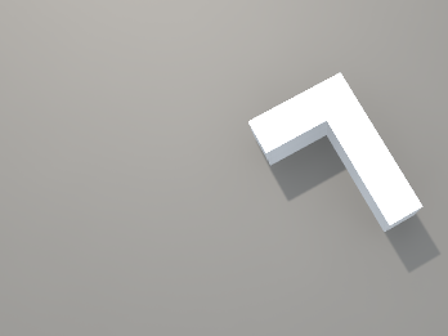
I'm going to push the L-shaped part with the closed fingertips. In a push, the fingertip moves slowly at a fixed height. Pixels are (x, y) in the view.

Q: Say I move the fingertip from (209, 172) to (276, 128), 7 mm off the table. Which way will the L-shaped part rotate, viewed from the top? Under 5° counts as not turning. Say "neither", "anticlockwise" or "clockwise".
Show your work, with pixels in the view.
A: In the view, it goes mostly right.
The center of mass is at (340, 145).
The push's line passes above the center of mass.
Pushing right, above the center of mass, turns it clockwise.
Answer: clockwise
